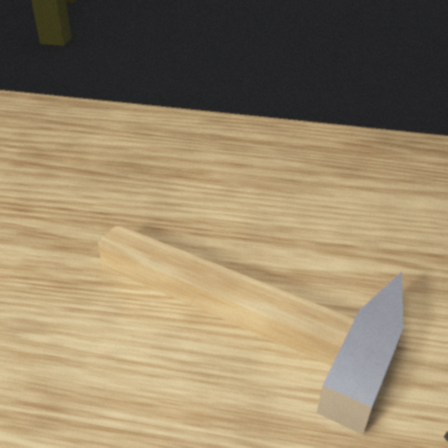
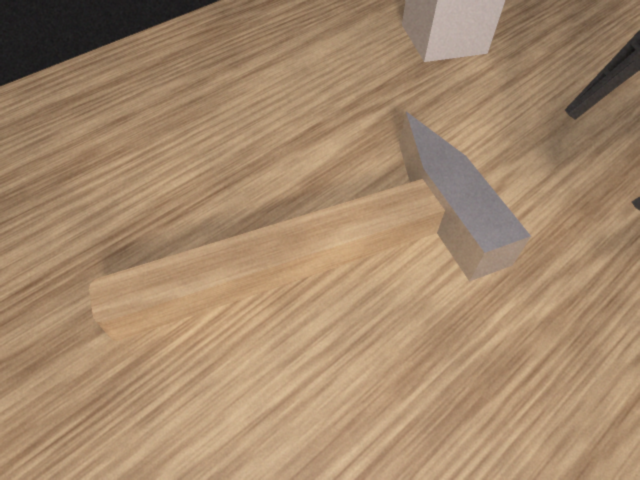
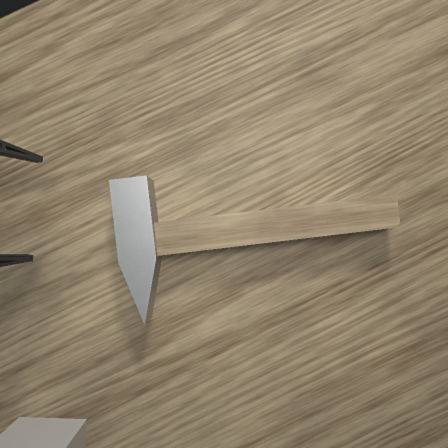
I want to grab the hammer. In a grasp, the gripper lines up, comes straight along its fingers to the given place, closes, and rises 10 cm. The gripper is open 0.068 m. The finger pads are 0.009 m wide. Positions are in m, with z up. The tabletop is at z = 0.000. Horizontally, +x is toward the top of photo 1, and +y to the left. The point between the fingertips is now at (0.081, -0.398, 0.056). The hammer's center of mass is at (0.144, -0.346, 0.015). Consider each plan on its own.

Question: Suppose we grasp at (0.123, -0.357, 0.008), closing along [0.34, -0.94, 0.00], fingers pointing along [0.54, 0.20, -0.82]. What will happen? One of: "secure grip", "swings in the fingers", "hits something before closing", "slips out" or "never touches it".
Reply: hits something before closing

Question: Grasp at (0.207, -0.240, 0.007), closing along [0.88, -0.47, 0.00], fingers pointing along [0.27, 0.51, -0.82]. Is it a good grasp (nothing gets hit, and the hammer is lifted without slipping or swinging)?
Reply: No.

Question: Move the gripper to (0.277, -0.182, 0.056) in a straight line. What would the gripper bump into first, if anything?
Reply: Nothing
